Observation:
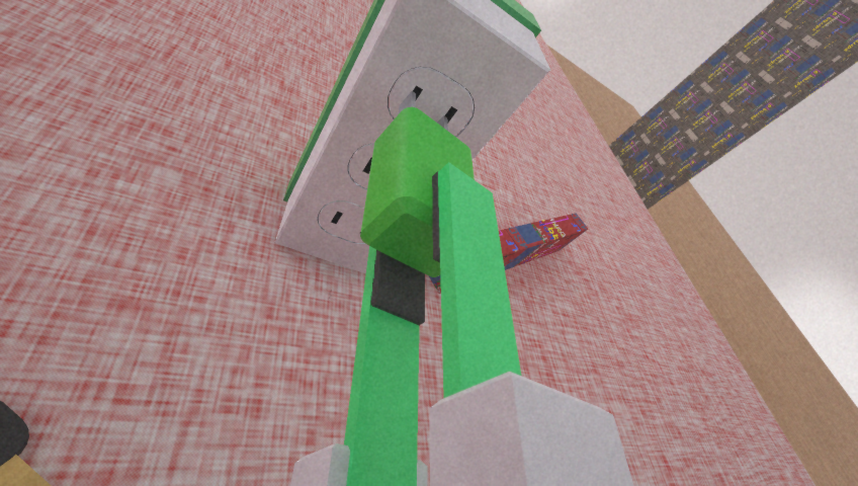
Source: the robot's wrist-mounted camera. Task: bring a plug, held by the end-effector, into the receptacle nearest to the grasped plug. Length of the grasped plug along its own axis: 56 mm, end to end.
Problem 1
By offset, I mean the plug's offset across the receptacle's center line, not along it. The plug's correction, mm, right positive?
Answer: 2 mm
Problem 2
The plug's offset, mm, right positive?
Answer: -2 mm
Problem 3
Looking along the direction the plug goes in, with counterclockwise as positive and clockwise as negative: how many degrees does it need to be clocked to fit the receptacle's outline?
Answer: 8.0°
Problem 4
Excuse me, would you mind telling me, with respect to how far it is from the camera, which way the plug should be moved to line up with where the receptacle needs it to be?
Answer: Nearer the camera
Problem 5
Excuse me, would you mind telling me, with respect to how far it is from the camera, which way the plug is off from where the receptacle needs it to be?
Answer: Too far from the camera
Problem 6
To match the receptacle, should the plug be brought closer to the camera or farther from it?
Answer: Closer
